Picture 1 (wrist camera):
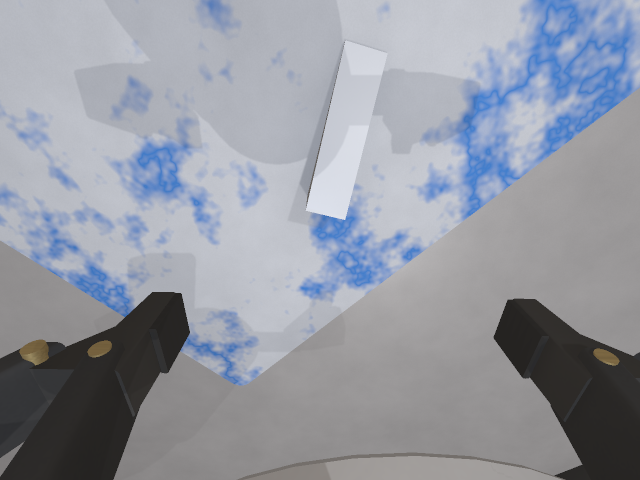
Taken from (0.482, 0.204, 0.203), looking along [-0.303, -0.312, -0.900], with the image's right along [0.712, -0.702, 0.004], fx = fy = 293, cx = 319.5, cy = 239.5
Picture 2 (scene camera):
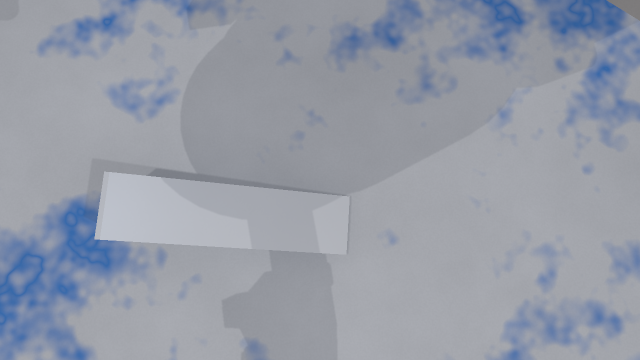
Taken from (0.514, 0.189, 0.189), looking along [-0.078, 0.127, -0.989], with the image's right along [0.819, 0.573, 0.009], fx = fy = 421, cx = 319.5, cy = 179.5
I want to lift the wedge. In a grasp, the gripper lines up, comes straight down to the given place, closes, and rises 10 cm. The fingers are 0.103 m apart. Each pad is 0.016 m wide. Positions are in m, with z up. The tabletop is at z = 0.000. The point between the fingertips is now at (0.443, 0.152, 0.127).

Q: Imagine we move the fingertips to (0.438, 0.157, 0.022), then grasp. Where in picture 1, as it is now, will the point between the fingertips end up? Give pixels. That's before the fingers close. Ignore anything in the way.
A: (321, 208)

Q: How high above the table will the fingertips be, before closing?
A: 0.022 m

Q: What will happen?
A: It's held firmly, and lifts cleanly.

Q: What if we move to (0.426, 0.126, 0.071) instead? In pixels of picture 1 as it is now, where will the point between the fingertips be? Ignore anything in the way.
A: (346, 292)

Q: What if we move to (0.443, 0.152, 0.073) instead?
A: (336, 243)
